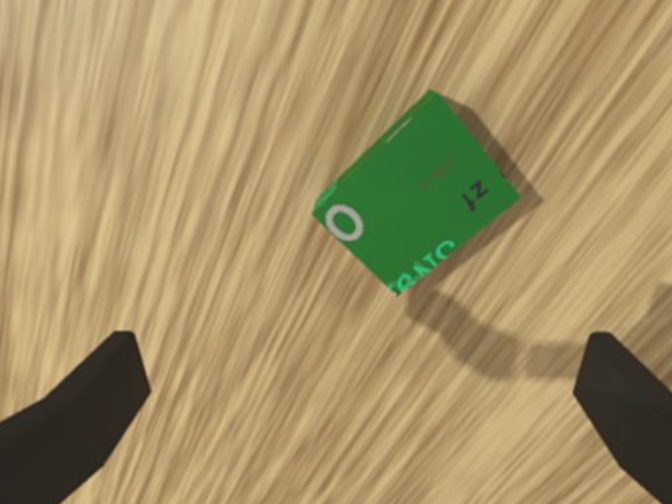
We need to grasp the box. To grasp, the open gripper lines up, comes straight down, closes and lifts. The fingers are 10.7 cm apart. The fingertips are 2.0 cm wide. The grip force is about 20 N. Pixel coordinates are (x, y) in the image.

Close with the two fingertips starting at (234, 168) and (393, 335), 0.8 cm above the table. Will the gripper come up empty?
Yes
